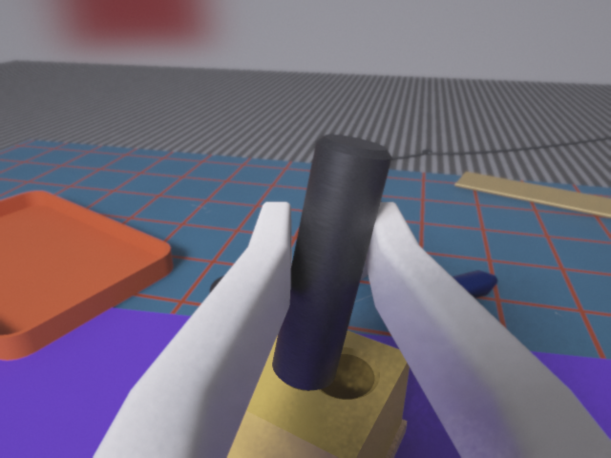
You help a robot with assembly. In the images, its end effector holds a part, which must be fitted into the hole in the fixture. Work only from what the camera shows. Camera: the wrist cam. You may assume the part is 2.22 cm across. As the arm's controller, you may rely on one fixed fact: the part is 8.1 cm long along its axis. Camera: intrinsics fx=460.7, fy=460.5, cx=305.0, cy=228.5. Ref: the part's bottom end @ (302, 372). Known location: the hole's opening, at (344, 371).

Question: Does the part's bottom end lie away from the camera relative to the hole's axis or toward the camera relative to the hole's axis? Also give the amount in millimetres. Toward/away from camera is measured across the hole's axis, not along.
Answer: 12.7 mm toward

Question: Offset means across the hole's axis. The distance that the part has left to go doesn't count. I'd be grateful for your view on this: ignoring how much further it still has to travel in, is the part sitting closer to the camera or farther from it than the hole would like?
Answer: closer

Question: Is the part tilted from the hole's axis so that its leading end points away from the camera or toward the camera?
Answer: toward

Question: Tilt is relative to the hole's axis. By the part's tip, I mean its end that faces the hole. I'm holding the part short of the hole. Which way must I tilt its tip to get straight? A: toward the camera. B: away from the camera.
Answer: B

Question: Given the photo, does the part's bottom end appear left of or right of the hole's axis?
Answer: left

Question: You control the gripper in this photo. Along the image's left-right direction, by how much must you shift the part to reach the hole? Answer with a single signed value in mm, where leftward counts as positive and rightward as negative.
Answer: -15.0 mm
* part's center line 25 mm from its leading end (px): (317, 310)
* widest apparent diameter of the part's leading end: 53 px
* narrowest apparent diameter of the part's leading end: 33 px
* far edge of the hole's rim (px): (343, 350)
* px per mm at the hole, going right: 2.6
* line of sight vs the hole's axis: 44.8°
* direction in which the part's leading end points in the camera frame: [-0.19, 0.92, 0.34]
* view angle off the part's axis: 52.9°
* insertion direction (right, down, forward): [0.00, 0.88, 0.47]
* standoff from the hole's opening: 11.5 mm
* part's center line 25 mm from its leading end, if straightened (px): (302, 315)
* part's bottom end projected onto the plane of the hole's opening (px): (303, 396)
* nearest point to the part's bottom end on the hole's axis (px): (345, 348)
